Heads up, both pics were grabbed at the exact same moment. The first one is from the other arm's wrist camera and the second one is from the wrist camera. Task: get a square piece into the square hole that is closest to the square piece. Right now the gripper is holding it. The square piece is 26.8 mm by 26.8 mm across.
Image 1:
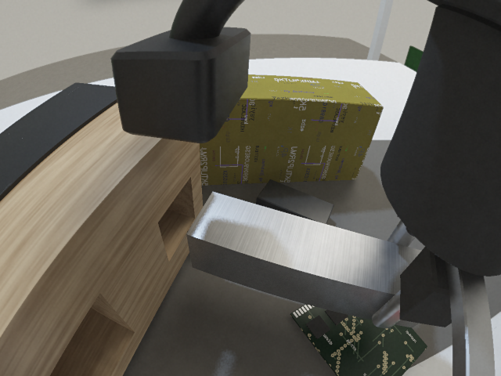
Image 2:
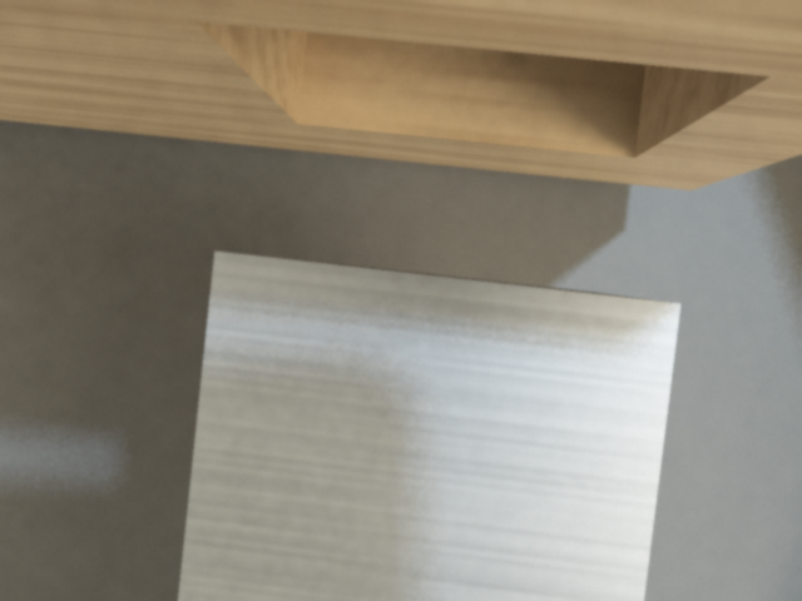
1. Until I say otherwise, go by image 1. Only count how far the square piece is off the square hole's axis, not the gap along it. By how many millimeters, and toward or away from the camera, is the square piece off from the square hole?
0.8 mm away from the camera.

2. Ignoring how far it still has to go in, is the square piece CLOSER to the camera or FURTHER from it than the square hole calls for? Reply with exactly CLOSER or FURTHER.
FURTHER

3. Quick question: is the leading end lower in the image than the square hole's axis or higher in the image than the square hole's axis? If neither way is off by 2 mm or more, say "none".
none
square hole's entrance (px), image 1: [179, 220]
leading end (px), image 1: [201, 230]
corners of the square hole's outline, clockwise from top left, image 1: [190, 176], [195, 218], [169, 261], [157, 222]
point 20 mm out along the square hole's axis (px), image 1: [217, 233]
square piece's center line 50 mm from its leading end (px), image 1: [305, 262]
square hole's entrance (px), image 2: [469, 106]
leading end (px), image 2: [444, 275]
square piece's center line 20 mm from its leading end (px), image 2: [414, 542]
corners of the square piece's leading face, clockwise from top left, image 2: [214, 251], [297, 258], [594, 292], [680, 303]
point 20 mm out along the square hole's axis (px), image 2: [438, 382]
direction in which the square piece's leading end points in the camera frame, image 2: [0.11, -0.99, -0.03]
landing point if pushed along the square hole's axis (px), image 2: [463, 109]
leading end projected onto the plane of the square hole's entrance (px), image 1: [179, 222]
